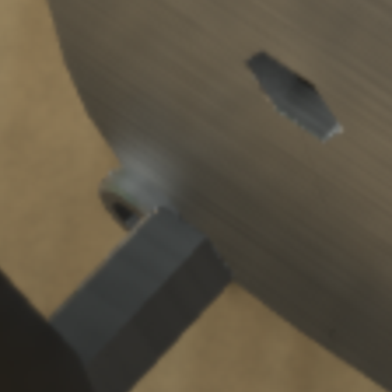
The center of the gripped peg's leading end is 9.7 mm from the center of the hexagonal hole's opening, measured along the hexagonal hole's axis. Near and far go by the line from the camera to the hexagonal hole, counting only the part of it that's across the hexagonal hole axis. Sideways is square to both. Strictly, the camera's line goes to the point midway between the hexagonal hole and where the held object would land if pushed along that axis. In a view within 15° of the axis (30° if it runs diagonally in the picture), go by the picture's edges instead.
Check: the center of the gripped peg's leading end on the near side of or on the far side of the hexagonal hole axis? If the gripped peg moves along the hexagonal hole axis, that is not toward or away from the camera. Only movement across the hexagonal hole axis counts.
far side
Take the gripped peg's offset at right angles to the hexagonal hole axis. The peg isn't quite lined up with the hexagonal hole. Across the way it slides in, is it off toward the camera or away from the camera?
away
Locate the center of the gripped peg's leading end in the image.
(191, 245)
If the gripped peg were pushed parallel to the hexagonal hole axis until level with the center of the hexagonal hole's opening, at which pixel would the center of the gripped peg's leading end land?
(288, 138)
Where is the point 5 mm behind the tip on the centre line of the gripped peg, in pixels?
(140, 299)
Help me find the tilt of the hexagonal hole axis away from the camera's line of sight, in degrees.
69.7°
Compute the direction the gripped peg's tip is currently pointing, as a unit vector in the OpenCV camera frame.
[0.58, -0.73, 0.37]
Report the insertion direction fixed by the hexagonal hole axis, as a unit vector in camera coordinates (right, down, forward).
[0.58, -0.74, 0.34]
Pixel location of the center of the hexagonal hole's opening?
(292, 96)
